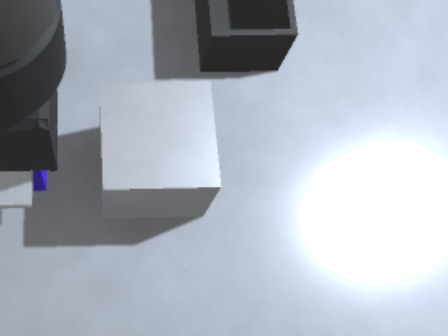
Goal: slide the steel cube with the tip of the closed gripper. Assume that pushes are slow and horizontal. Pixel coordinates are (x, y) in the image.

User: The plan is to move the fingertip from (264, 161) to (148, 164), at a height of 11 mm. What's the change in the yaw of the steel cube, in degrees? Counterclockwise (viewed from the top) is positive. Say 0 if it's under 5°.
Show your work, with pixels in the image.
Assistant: In the image, it goes mostly left.
The center of mass is at (153, 153). Projected to the push's height, it's at (151, 164).
The push's line passes through the center of mass.
Pushing left, through the center of mass, slides it with almost no turn.
Answer: 0
